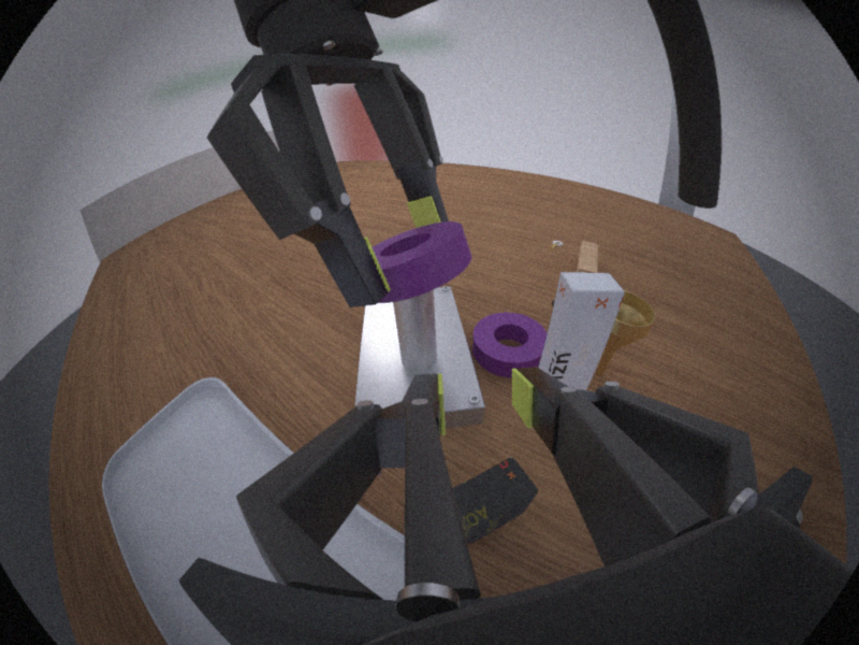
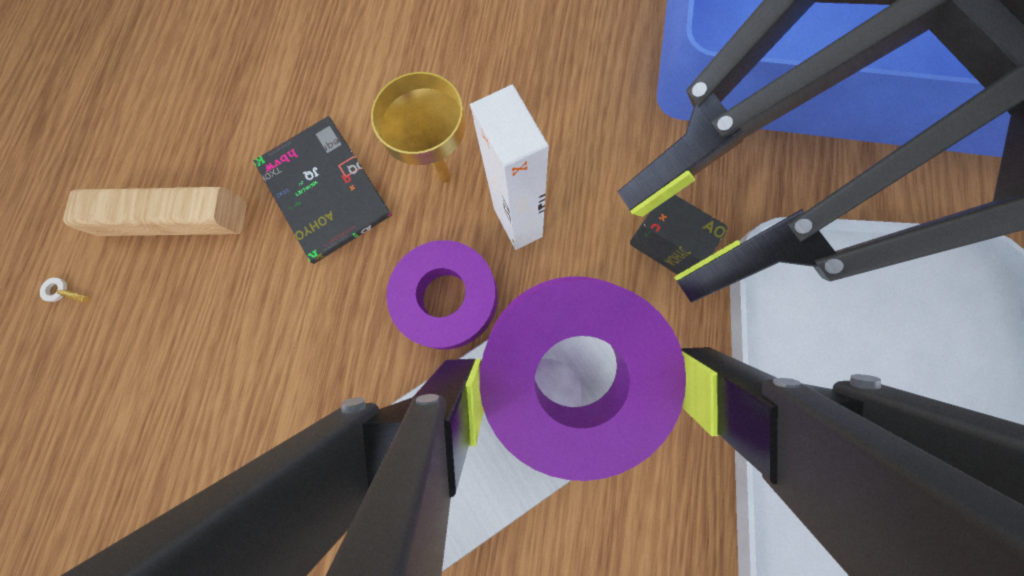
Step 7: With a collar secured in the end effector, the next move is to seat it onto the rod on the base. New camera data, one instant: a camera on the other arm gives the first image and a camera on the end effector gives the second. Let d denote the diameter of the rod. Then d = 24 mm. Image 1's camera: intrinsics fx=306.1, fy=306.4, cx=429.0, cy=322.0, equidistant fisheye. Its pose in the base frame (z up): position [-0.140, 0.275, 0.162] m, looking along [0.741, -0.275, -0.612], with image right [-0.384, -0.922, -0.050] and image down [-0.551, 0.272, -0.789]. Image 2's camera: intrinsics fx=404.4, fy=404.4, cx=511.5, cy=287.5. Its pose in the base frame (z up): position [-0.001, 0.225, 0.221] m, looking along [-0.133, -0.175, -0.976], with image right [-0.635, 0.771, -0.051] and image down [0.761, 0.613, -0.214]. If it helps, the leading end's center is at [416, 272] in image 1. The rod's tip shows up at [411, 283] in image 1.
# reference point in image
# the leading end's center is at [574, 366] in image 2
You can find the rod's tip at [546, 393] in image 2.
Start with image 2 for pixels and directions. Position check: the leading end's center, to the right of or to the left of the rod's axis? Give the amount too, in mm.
9 mm right

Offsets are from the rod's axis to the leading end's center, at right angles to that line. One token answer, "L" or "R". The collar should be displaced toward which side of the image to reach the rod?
L

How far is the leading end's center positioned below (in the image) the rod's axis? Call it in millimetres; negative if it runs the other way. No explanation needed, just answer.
-9

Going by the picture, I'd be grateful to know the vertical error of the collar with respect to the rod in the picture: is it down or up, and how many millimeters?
Up, 9 mm

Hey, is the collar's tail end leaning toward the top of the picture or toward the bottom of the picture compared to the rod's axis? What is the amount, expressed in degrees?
18° down

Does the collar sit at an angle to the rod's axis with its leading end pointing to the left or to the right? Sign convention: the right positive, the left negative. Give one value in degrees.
-2

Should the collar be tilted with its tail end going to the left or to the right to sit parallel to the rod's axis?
left

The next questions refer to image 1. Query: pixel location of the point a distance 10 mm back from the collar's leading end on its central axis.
[409, 254]

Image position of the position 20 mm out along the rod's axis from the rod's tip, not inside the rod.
[408, 251]

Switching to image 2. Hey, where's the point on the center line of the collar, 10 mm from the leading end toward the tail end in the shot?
[579, 376]

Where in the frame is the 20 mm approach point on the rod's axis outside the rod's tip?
[548, 396]

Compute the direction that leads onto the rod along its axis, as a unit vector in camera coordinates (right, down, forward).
[0.05, 0.21, 0.98]

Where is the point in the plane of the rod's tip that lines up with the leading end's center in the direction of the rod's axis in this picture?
[570, 367]

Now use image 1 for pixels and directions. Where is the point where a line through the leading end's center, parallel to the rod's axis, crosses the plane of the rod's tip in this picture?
[418, 295]

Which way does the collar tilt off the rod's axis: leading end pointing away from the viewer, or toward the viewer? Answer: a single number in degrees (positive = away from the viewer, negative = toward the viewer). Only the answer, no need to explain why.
-8

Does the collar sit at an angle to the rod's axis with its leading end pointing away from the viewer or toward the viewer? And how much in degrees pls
8° toward
